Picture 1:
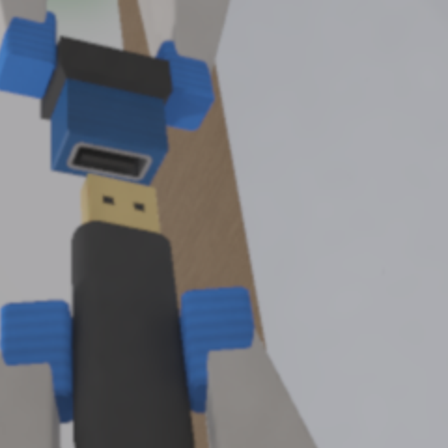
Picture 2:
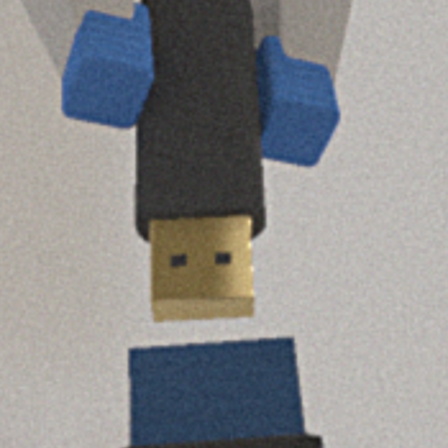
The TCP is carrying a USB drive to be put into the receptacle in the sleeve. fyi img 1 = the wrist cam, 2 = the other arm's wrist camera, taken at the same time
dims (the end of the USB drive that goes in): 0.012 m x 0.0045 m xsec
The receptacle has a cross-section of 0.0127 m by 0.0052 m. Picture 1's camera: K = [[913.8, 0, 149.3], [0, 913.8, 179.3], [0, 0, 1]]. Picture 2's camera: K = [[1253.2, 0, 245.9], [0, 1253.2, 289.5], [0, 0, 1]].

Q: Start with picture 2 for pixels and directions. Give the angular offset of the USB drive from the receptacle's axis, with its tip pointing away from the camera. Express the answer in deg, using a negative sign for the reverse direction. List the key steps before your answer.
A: Tip at [203, 310]
30 mm back along its center line: [197, 116]
If it were straight, that would be at [191, 131]
The difference has a component of 14.9 px towards the camera
At about 5.62 px/mm, that's 14.9 / 5.62 = 2.7 mm
Its rear end leans asin(2.7 / 30) = 5° that way, so its tip points away from the camera
Answer: 5

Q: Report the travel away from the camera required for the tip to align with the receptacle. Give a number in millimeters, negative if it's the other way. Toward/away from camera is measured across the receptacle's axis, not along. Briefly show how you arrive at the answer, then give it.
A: Picture 2: tip at [203, 310], receptacle at [213, 368]
Picture 1: tip at [117, 189], receptacle at [109, 161]
Let g be the gap along the axis, d the offset away from picture 2's camera, and s the offset to the right in picture 2
s ≈ -0.7 mm
In picture 2 it looks 6.7 mm out along the axis: 0.81 g - 0.58 d = 6.7
In picture 1 it looks 4.6 mm out along the axis: 0.74 g + 0.63 d - 0.24 s = 4.6
Solving: g = 7.2 mm, d = -1.5 mm
Answer: 1.5

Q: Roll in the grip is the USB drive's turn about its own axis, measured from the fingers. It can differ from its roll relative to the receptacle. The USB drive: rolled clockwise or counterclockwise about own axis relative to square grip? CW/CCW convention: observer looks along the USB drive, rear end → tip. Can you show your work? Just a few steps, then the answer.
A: Across its tip, its midline runs from [151, 313] to [254, 307]
Square in the fingers, that would run from [153, 302] to [251, 318]
So it's rolled about 22° clockwise
Answer: clockwise
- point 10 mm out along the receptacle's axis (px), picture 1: [112, 205]
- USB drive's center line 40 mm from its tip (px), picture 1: [131, 391]
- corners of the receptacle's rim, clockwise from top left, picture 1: [78, 145], [148, 158], [138, 177], [70, 164]
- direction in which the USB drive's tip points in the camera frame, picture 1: [-0.07, -0.68, 0.73]
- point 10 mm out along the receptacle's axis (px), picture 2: [208, 299]
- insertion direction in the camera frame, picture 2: [0.07, 0.77, -0.63]
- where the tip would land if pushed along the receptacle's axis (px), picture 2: [206, 361]
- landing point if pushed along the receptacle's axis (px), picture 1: [115, 157]

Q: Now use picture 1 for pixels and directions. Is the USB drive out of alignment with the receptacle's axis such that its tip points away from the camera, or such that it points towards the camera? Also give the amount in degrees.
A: away, 5°
